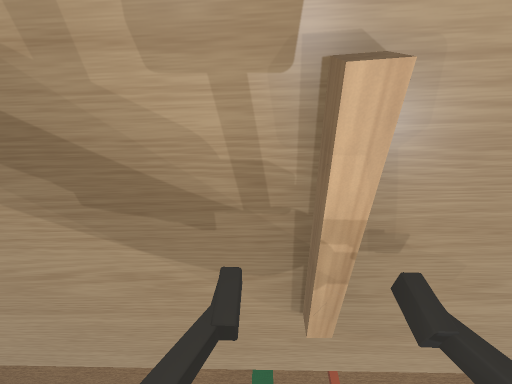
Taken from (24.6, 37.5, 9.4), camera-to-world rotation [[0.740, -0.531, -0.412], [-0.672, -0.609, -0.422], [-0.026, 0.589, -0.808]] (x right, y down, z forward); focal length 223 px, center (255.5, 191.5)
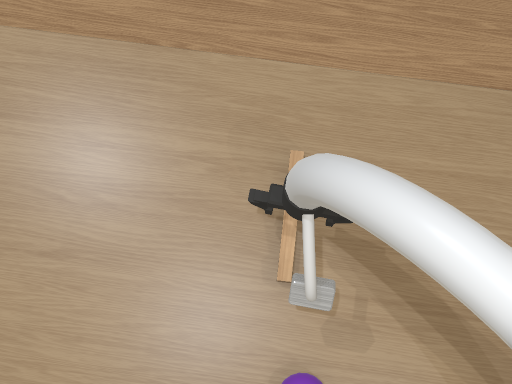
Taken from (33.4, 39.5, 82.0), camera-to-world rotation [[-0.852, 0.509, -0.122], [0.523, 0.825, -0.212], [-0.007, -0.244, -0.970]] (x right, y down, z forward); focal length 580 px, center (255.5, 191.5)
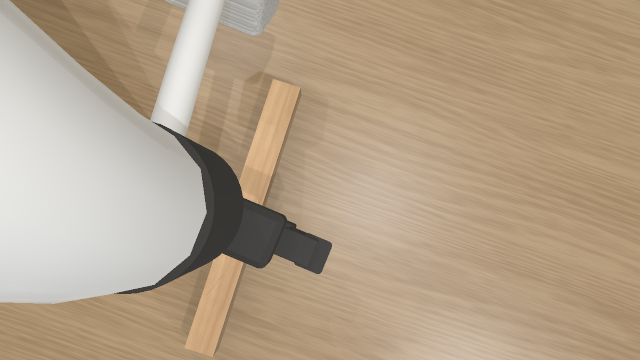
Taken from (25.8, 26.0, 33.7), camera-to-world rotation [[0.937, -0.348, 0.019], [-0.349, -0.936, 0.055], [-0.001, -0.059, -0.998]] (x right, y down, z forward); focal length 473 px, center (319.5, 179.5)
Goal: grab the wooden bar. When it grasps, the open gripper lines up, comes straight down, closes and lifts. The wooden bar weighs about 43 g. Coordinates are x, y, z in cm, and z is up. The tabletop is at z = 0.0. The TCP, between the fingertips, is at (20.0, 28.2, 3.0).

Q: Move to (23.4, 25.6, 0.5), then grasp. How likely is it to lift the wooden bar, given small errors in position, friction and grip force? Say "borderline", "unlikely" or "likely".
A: unlikely

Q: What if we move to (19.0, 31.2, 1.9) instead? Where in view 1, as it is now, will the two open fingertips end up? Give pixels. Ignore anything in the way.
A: (187, 238) and (338, 242)

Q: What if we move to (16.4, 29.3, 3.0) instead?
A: (180, 291) and (319, 296)

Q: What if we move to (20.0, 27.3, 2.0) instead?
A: (255, 267) and (393, 271)
